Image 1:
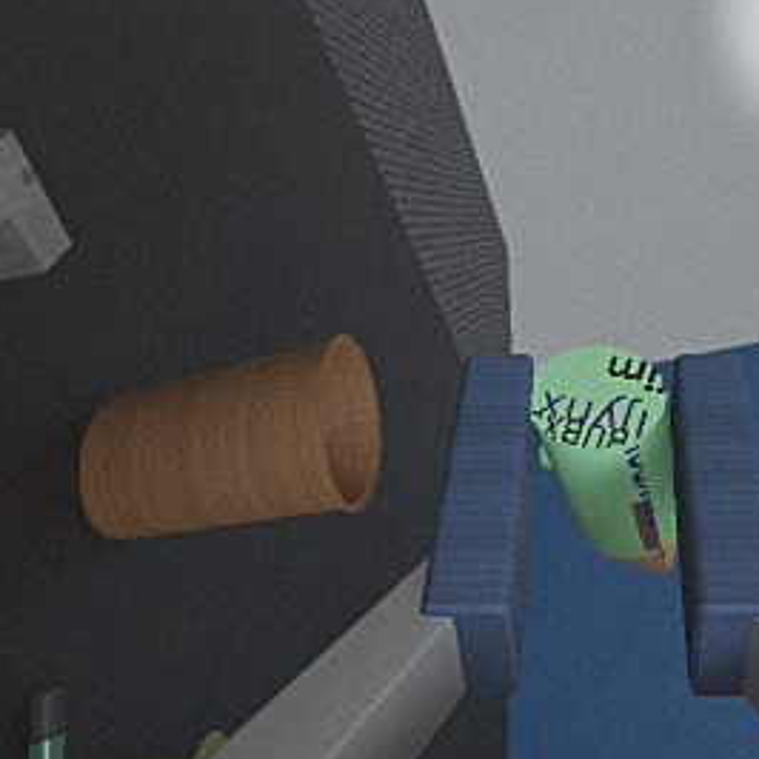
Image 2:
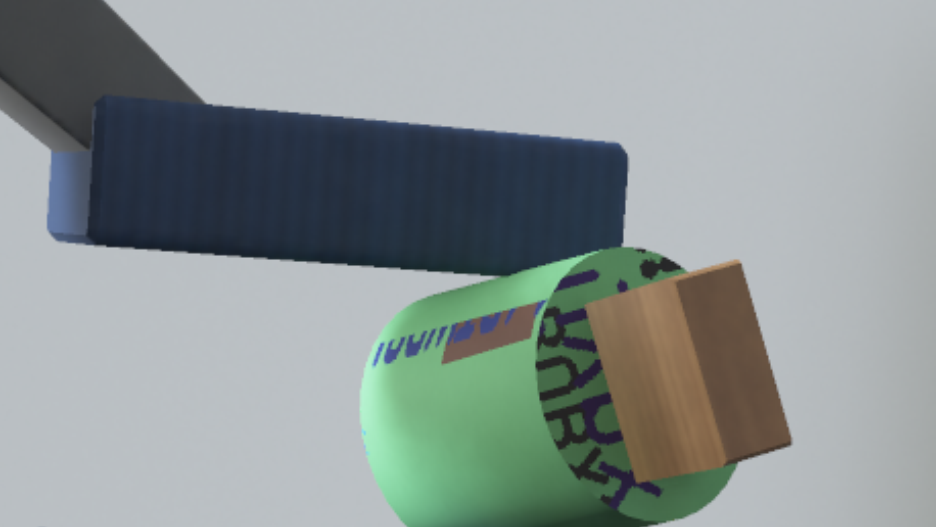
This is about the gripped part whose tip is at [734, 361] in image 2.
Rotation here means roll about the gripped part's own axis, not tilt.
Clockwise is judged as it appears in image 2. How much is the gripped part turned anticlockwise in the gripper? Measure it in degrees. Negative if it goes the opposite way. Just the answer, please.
18
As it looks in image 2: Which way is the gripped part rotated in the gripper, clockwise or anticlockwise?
Anticlockwise
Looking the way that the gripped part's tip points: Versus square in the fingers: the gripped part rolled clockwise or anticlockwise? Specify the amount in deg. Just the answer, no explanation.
18° clockwise
